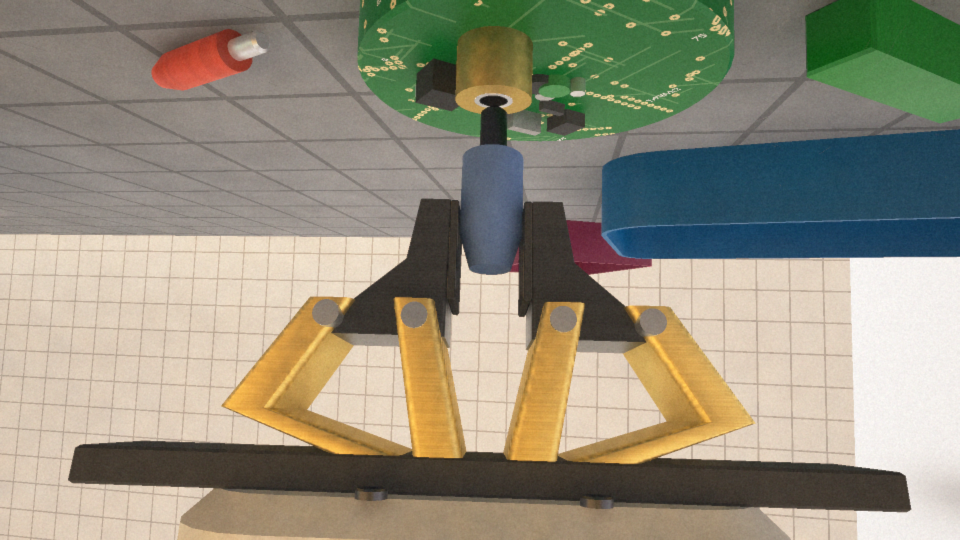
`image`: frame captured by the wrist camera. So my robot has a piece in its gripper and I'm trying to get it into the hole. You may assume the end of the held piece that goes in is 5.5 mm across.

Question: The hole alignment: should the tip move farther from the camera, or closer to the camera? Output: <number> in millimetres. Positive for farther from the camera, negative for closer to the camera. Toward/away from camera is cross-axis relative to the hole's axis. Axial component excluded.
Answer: 2.0
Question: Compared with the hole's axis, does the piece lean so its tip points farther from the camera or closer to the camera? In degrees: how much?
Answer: 10.8° farther
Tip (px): (494, 110)
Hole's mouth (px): (493, 100)
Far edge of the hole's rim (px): (493, 106)
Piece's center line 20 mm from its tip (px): (491, 200)
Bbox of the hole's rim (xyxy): [479, 95, 507, 106]
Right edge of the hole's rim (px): (507, 101)
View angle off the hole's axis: 68.0°
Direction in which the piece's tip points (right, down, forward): [0.03, -0.96, 0.27]
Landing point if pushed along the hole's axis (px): (494, 97)
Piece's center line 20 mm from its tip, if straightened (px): (491, 206)
